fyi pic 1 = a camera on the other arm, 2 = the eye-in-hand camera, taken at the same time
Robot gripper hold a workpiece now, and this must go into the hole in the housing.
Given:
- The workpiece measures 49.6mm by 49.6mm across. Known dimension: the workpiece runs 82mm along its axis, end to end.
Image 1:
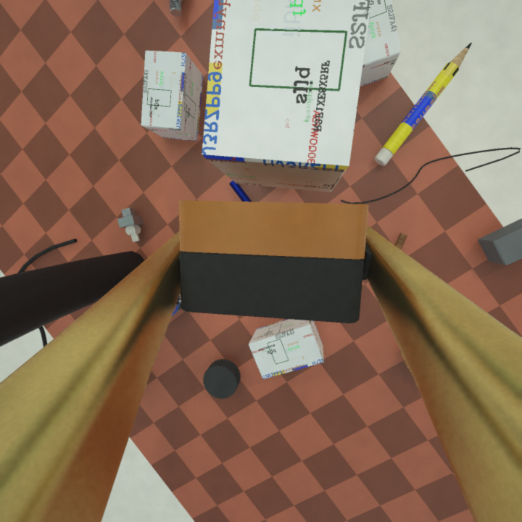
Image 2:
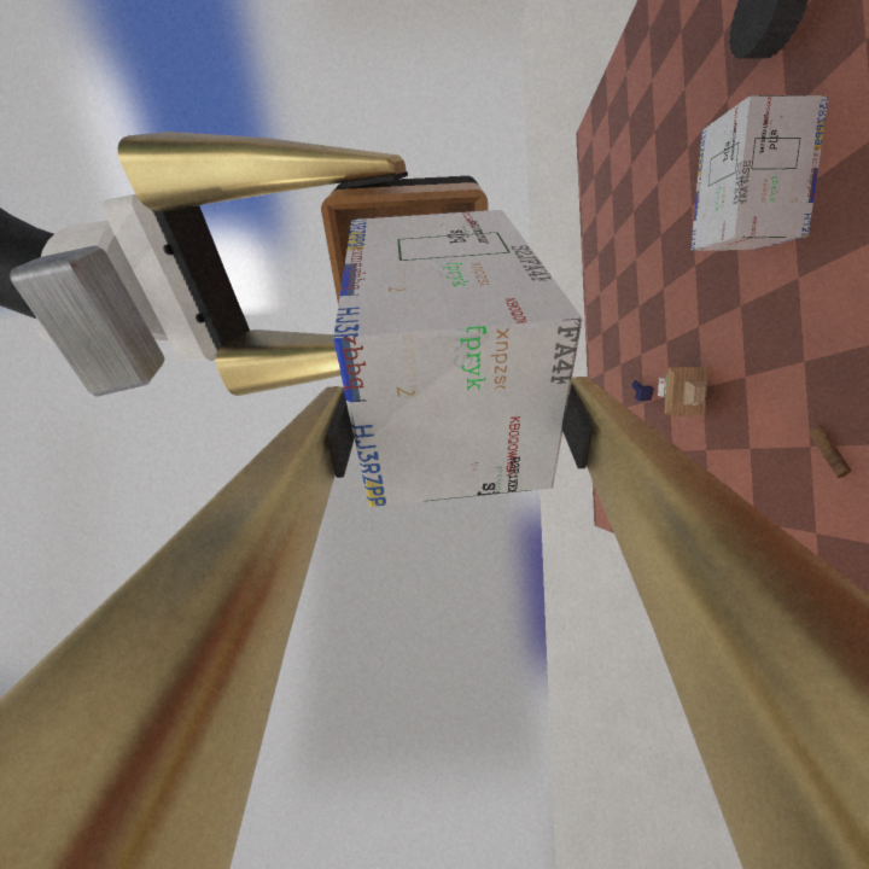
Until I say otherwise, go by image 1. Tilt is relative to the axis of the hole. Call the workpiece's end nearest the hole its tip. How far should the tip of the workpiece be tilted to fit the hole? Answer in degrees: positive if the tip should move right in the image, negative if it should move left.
+4°
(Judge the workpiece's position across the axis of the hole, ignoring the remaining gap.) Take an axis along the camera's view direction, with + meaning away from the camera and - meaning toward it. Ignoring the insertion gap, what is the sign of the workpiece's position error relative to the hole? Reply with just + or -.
+
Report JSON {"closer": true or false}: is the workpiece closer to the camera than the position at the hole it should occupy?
{"closer": false}
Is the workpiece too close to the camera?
No.
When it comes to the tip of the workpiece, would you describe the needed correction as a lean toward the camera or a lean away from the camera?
Away
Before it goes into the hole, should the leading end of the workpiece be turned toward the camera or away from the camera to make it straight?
away
